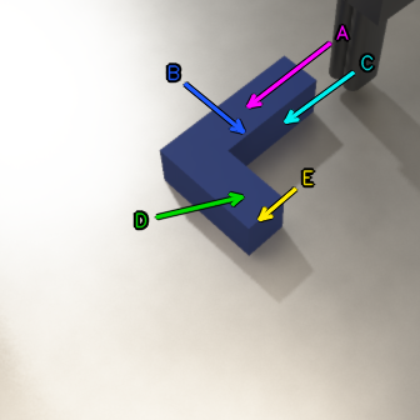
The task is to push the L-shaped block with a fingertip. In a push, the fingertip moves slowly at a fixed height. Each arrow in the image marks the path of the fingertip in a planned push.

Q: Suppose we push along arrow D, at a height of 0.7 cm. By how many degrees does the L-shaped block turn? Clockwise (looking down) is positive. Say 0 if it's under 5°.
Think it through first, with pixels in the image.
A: The push goes from [157, 217] to [241, 197].
In the image, it goes mostly right.
The center of mass is at [240, 151]. Projected to the push's height, it's at [240, 158].
The push's line passes below the center of mass.
Pushing right, below the center of mass, turns it counterclockwise.
Answer: -17
